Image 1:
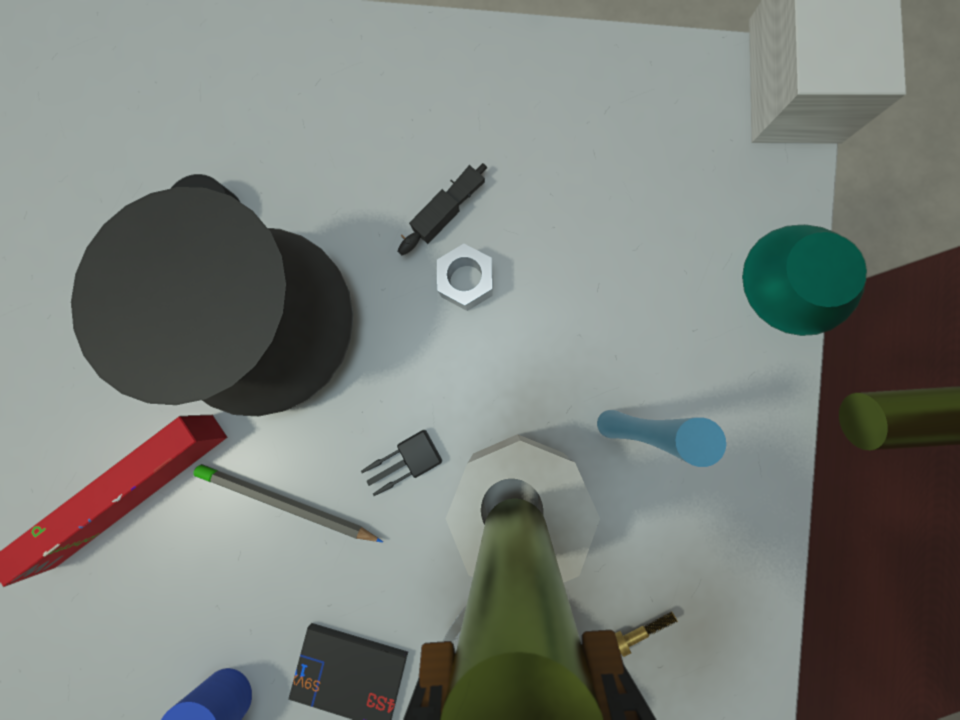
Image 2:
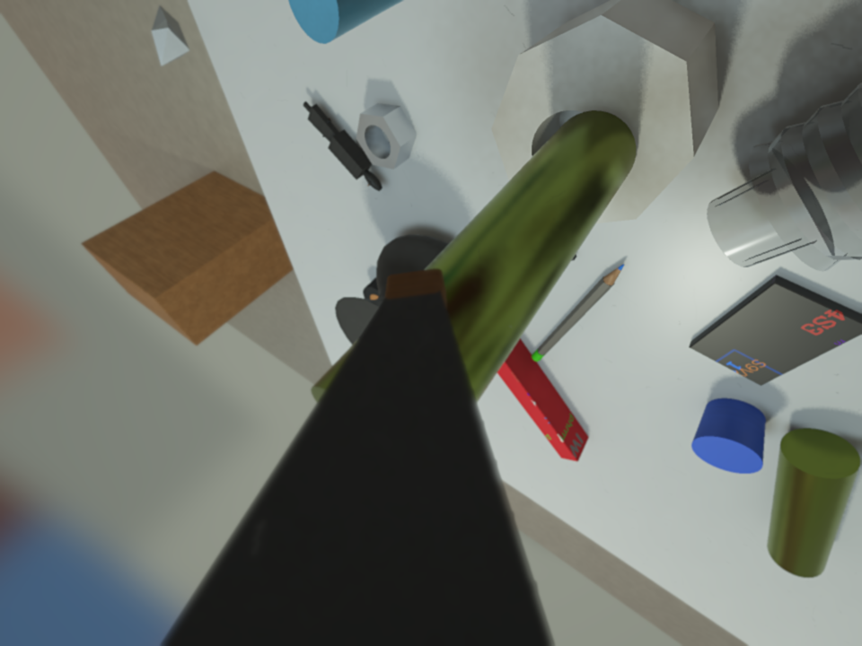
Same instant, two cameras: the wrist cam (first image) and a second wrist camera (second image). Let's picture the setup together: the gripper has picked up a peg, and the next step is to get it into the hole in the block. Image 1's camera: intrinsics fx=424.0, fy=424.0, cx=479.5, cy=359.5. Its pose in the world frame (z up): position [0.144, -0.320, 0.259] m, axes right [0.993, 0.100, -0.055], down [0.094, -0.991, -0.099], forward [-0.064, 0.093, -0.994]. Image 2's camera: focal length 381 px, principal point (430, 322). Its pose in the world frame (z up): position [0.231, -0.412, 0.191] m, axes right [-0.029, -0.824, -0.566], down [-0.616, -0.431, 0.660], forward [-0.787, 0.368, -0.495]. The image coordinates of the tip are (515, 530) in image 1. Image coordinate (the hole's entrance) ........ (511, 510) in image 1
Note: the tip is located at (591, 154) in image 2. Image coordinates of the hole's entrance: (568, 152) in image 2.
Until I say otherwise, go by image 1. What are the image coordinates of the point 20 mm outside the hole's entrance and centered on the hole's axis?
(512, 521)
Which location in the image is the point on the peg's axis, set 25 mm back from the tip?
(516, 548)
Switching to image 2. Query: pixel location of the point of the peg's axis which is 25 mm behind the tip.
(564, 187)
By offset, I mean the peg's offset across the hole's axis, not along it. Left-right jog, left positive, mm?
9 mm
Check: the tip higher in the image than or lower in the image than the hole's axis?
Higher
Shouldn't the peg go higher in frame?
No
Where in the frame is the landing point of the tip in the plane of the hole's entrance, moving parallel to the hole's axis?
(593, 152)
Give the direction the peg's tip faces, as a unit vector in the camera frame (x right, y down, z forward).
[0.57, -0.67, 0.48]
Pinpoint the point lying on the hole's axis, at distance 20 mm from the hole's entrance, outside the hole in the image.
(547, 176)
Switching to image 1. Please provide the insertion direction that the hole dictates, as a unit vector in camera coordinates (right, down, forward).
[0.05, 0.10, 0.99]
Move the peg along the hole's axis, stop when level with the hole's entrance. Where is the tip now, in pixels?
(515, 529)
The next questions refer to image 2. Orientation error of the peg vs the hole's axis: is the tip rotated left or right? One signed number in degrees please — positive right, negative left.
0.1
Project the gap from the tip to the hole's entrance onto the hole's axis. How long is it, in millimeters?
2 mm
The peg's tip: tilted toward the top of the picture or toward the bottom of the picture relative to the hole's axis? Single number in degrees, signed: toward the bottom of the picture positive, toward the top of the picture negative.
-1.2
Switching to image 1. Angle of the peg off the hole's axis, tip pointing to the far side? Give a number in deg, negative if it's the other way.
0.4
